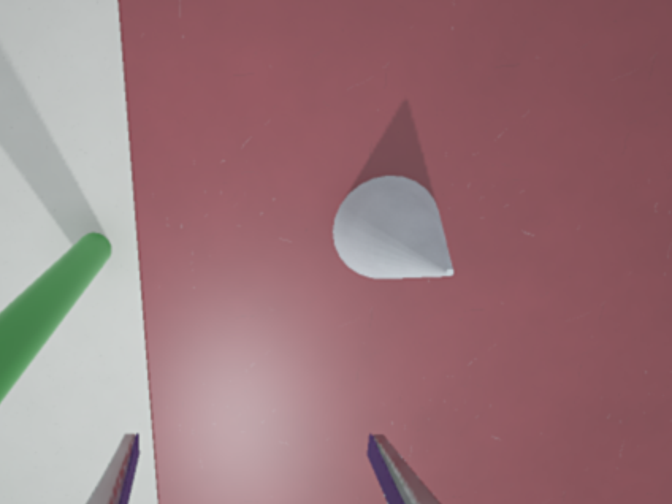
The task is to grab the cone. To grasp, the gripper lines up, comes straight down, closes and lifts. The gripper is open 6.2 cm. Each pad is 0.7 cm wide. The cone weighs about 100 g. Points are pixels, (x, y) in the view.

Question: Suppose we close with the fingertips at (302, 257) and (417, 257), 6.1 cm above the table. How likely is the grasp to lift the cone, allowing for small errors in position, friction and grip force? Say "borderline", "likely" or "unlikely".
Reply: unlikely
